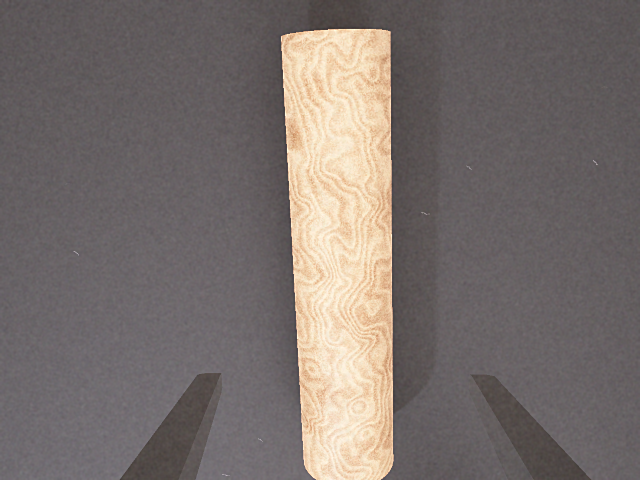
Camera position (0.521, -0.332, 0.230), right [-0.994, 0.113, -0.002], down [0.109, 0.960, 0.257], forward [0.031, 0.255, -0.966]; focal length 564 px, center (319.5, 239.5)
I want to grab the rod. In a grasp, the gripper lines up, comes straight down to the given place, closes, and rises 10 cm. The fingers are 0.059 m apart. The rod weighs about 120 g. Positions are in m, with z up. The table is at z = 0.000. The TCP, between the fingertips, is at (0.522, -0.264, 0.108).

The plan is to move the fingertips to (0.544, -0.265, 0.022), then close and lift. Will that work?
No
